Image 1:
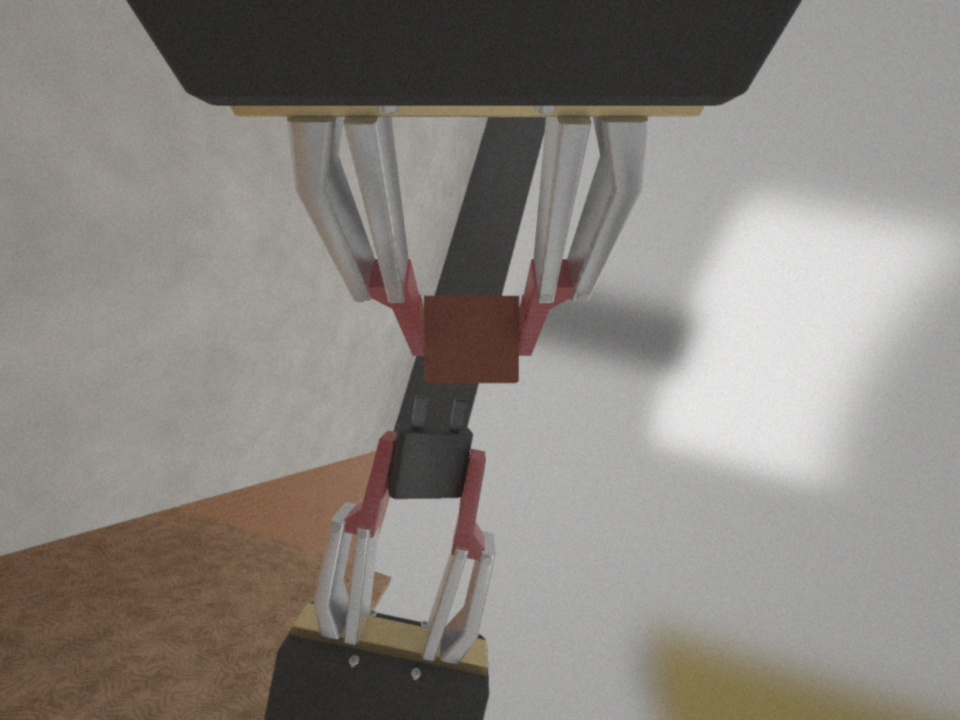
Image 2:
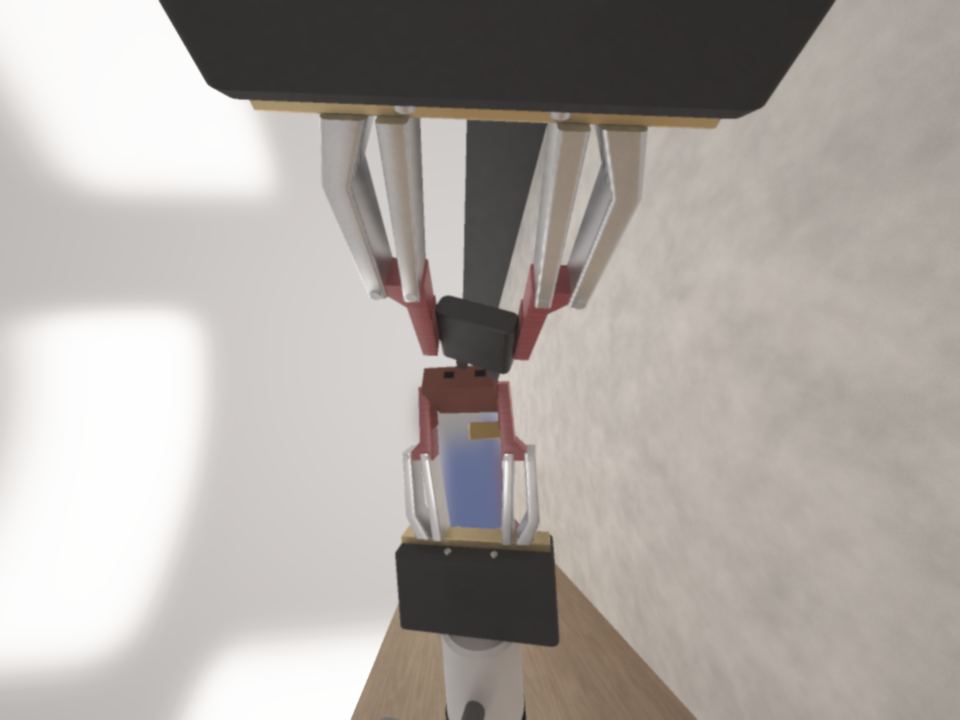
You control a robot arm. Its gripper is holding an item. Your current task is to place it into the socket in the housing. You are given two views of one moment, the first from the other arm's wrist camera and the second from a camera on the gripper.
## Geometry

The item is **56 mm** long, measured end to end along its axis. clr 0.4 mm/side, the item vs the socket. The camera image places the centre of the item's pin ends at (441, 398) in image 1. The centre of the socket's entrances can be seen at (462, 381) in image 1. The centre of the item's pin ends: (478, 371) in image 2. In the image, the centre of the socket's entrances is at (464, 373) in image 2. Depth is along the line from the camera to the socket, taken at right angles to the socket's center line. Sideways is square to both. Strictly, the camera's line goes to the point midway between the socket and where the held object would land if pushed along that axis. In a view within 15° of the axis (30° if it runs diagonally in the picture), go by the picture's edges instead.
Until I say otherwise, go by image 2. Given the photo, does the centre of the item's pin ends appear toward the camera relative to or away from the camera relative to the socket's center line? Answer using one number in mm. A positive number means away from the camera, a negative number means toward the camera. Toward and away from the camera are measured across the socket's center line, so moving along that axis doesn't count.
-8.1
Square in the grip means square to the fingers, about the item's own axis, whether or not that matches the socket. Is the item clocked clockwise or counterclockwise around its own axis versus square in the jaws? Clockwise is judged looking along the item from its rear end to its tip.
clockwise
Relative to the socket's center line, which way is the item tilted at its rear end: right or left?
right
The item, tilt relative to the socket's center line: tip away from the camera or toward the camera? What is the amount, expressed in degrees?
0°
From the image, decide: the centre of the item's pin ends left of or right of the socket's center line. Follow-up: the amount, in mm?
8.7 mm right
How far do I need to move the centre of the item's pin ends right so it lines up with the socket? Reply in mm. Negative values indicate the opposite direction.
-8.7
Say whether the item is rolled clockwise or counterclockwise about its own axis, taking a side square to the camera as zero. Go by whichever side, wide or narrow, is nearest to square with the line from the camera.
clockwise
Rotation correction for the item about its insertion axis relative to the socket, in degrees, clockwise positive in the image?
-18
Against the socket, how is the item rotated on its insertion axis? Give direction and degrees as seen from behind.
Clockwise 18°
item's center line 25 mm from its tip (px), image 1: (434, 440)
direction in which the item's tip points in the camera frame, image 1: [0.17, -0.98, -0.11]
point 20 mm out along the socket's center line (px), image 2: (457, 359)
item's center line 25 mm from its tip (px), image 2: (477, 349)
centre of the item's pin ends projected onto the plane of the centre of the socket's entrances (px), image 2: (480, 377)
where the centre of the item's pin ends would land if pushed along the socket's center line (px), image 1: (441, 381)
